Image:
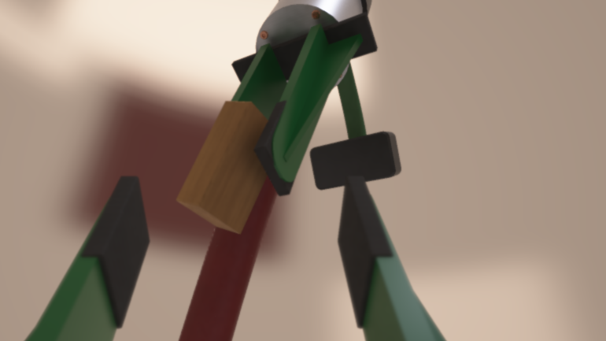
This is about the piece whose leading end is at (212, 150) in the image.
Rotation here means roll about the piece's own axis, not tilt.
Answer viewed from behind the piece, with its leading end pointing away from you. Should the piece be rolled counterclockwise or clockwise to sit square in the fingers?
Clockwise
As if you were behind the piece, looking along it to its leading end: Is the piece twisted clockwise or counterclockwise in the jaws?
Counterclockwise
